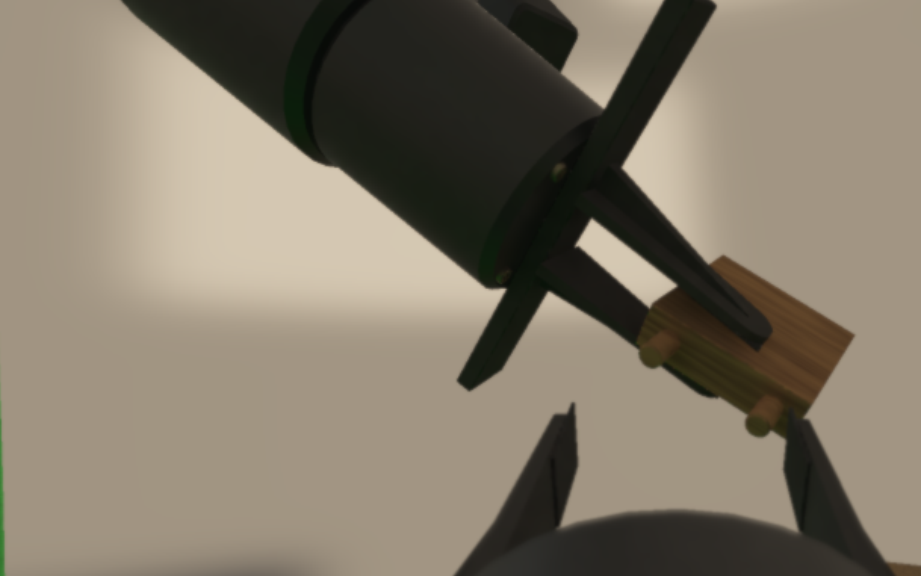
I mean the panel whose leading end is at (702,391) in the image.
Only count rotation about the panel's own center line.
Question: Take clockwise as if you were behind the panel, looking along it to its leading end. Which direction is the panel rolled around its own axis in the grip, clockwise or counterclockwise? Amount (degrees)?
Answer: Clockwise, 11°
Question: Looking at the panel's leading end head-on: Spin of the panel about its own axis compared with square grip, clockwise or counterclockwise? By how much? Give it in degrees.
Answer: Counterclockwise, 11°
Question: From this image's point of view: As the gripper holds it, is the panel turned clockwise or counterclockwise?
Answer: Counterclockwise
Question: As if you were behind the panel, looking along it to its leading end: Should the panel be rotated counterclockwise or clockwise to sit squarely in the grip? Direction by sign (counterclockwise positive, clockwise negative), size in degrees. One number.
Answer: +11
